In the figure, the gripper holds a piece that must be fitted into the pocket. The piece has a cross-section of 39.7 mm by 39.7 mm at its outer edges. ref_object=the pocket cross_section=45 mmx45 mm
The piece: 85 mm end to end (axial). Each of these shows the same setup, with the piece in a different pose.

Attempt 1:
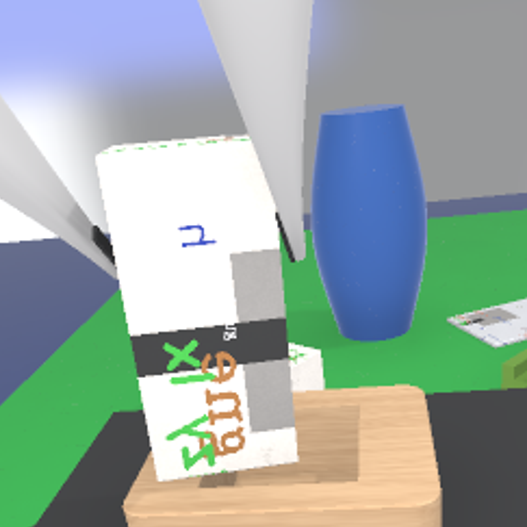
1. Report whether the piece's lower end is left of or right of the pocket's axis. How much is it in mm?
Left, 18 mm
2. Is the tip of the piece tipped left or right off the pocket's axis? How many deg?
Left, 2.4°
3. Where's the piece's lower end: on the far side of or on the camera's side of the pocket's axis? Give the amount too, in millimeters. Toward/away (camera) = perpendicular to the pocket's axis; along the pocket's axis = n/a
Far side, 5 mm
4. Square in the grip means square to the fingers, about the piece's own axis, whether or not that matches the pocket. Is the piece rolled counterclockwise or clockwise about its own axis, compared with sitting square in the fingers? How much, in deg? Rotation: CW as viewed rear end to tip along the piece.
Counterclockwise, 14.4°
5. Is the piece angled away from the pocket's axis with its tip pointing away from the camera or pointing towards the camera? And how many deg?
Towards, 2.2°
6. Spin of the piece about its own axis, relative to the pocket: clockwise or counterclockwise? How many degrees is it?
Counterclockwise, 14.3°
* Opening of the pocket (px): [285, 443]
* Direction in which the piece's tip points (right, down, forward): [0.07, 0.90, 0.44]

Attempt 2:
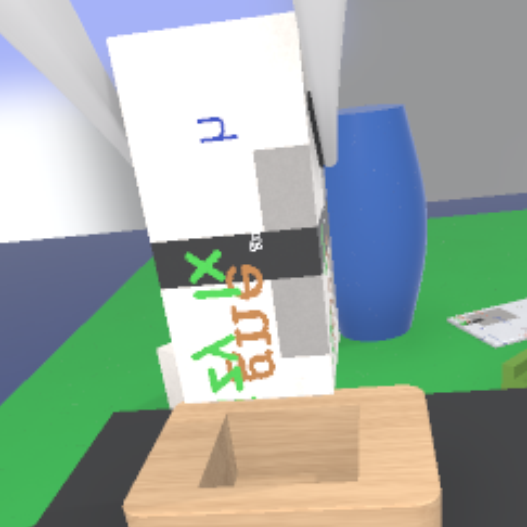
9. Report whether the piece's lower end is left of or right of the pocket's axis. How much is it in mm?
Left, 2 mm
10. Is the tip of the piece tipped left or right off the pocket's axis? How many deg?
Right, 0.2°
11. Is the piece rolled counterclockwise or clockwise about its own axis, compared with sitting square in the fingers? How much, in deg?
0.0°
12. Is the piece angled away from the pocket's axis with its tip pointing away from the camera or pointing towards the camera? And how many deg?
Towards, 0.2°
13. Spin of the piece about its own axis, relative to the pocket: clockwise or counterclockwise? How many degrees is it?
0.0°
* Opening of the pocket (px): [285, 443]
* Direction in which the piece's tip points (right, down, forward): [0.11, 0.88, 0.47]

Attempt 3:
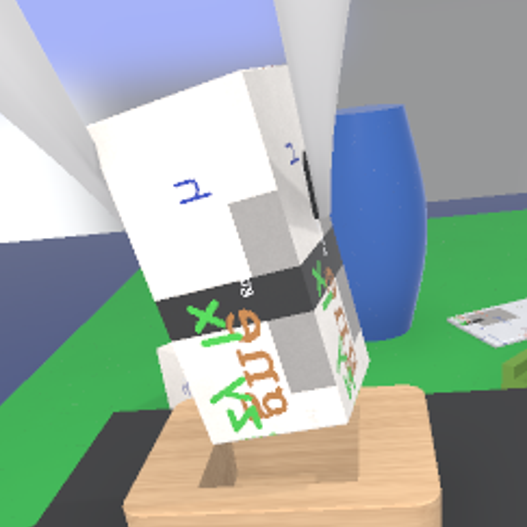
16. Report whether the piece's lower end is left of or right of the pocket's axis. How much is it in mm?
Right, 5 mm
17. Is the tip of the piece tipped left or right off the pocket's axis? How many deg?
Right, 10.3°
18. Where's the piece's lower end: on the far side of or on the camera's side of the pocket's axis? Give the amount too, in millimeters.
Camera's side, 1 mm
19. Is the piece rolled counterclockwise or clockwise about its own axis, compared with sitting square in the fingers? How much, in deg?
Clockwise, 8.6°
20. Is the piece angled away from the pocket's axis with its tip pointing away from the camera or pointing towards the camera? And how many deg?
Towards, 3.6°
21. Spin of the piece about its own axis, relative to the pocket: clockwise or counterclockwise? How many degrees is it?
Clockwise, 8.4°
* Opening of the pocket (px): [285, 443]
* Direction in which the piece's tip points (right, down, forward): [0.29, 0.86, 0.41]

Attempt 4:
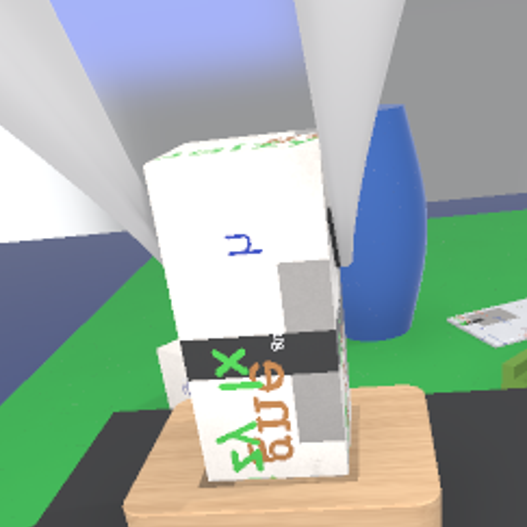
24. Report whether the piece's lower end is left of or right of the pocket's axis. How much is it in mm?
0 mm
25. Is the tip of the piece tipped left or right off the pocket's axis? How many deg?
0.0°
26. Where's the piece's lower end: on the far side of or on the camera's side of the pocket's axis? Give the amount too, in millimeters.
0 mm
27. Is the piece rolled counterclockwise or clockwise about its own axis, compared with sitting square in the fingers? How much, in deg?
0.0°
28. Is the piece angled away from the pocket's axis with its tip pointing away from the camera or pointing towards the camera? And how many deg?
0.0°
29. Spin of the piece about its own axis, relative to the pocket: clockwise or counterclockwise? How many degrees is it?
0.0°
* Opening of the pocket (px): [285, 443]
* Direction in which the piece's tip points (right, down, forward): [0.11, 0.87, 0.47]

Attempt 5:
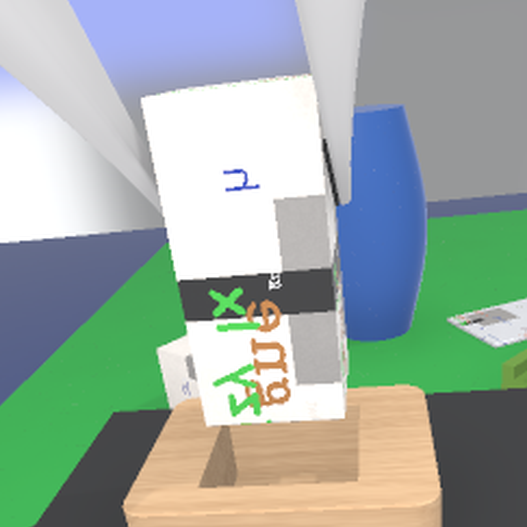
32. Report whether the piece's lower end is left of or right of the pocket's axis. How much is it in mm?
Right, 1 mm
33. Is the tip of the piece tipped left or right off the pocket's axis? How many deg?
0.0°
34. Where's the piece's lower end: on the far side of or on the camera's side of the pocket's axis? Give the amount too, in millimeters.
Far side, 9 mm
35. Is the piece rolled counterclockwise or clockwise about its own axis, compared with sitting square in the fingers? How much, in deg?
0.0°
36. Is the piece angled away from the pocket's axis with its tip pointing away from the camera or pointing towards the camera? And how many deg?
0.0°
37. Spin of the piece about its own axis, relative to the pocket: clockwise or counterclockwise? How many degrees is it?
0.0°
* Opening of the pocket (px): [285, 443]
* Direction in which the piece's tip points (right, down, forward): [0.11, 0.87, 0.47]

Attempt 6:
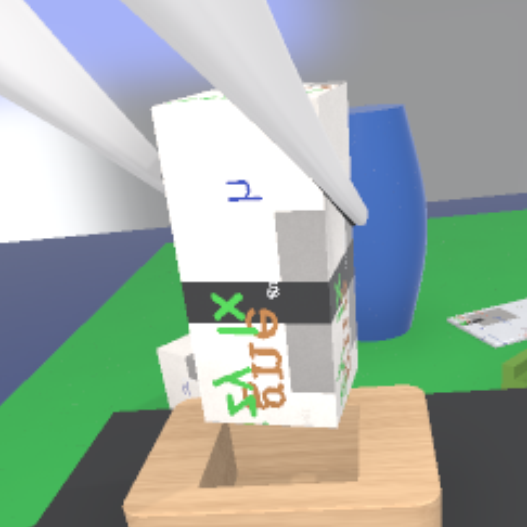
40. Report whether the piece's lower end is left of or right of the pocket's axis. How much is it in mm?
Right, 2 mm
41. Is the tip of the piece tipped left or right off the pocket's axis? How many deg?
Left, 1.6°
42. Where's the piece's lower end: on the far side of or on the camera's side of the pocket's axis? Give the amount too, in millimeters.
Far side, 12 mm
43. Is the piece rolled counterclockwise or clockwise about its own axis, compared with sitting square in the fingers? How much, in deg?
Counterclockwise, 26.5°
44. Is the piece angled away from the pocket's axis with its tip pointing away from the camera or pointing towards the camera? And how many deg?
Away, 1.8°
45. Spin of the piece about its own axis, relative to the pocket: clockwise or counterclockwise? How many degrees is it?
Clockwise, 7.9°
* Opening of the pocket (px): [285, 443]
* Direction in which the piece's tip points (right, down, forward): [0.08, 0.86, 0.50]

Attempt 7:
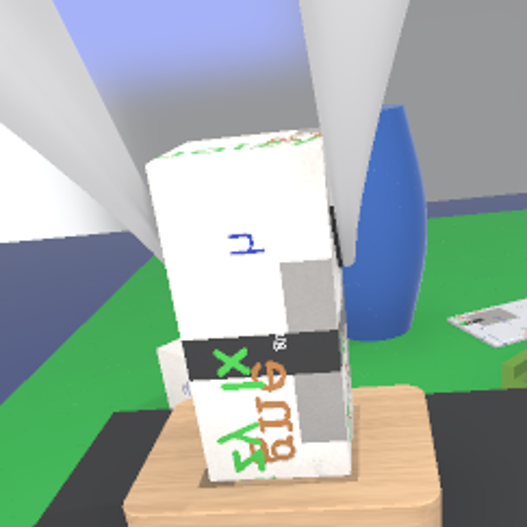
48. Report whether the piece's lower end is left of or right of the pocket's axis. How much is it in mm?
Right, 1 mm
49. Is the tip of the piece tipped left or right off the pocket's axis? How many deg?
Left, 0.1°
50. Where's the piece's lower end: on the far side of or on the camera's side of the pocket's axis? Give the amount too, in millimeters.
Camera's side, 1 mm
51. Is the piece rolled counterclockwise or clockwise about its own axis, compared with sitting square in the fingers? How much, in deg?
0.0°
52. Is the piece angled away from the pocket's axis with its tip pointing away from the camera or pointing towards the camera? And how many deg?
Away, 0.1°
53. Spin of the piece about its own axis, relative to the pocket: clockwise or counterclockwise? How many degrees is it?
0.0°
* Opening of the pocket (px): [285, 443]
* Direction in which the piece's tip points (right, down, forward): [0.11, 0.87, 0.47]

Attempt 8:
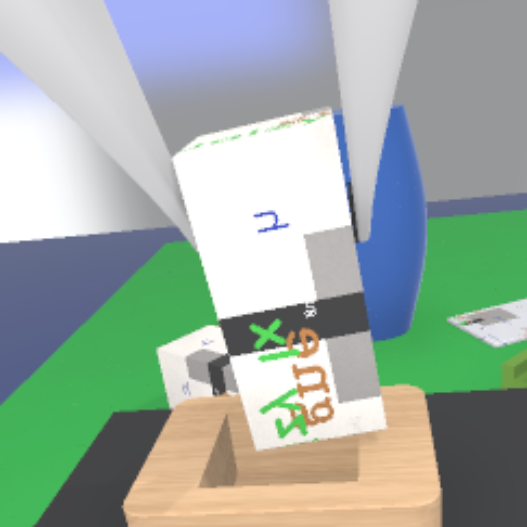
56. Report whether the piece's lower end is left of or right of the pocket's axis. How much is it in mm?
Right, 12 mm
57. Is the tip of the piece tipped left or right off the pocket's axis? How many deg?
Right, 5.9°
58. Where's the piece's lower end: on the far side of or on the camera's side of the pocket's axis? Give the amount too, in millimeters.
Far side, 15 mm
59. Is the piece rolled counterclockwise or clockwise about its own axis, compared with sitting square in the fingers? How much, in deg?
Counterclockwise, 3.5°
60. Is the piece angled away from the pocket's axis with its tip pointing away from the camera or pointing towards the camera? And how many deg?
Away, 0.4°
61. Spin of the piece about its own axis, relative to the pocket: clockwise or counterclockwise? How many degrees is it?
Counterclockwise, 3.4°
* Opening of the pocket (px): [285, 443]
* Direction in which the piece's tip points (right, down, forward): [0.21, 0.85, 0.48]
